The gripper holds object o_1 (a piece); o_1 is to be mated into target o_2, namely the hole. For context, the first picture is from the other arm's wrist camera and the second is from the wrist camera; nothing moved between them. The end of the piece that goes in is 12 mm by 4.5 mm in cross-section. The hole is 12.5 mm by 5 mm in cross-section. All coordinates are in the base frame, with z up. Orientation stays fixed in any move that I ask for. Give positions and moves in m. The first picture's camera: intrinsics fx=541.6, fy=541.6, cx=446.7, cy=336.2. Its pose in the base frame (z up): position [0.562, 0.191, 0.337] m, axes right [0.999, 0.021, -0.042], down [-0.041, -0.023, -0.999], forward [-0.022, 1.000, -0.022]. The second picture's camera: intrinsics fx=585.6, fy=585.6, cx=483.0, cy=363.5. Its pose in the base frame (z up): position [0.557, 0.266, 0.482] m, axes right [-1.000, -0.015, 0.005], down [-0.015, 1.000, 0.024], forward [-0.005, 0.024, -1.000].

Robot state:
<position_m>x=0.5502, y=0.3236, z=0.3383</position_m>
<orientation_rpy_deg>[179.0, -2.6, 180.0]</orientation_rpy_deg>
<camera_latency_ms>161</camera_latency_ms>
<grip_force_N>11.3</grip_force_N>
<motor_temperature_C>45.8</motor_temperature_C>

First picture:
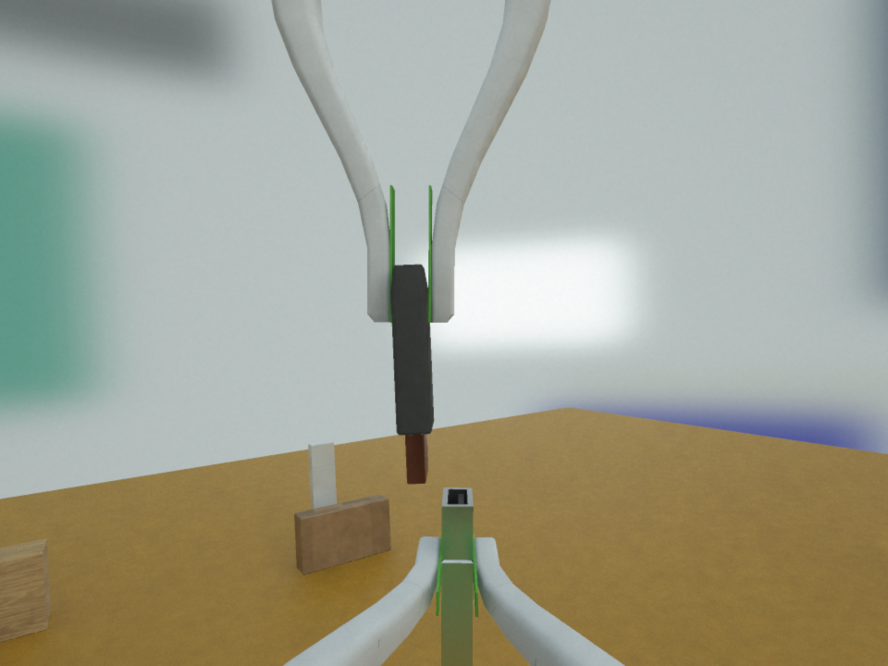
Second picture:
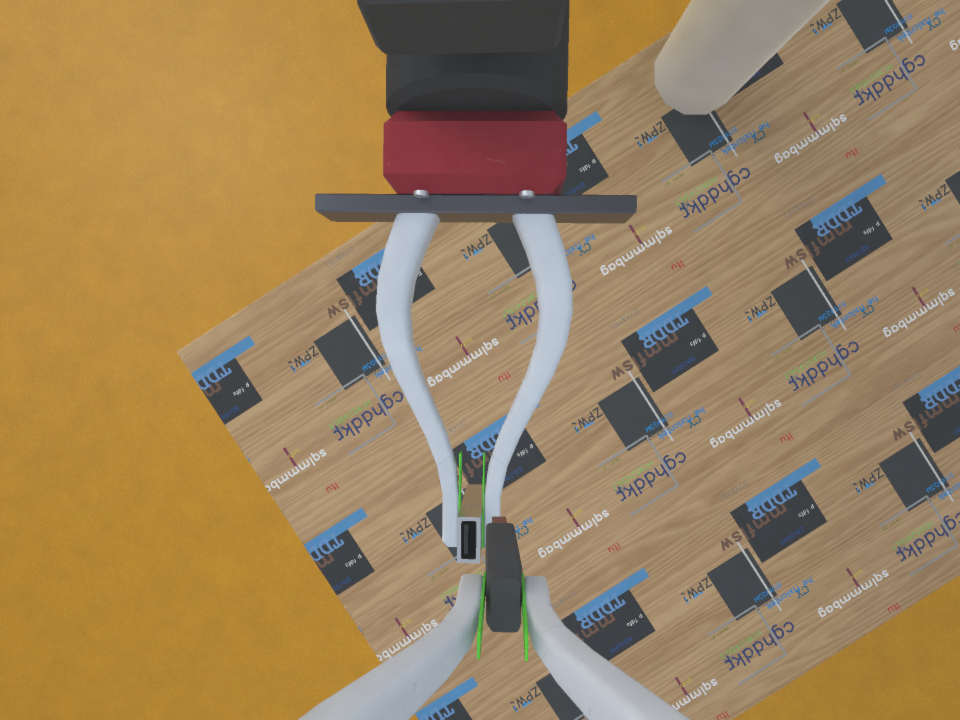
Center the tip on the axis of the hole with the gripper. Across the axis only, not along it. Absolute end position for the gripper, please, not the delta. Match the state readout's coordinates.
x=0.5599, y=0.3273, z=0.3378
